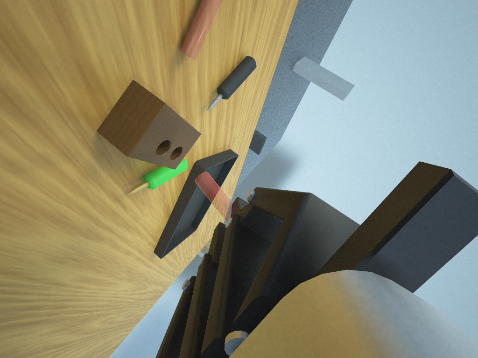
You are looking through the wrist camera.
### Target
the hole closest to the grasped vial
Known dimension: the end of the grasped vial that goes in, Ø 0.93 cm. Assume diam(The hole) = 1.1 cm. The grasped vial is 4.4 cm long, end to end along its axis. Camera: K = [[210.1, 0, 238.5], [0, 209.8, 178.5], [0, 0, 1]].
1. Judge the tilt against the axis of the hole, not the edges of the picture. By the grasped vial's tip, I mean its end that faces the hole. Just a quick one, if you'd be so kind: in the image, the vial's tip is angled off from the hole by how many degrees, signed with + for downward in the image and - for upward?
-12°
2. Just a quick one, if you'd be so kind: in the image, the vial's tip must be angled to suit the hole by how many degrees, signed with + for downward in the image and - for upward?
+12°
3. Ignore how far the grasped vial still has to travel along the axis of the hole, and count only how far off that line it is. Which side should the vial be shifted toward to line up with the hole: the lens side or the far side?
the lens side
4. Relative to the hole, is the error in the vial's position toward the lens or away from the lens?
Away from the lens
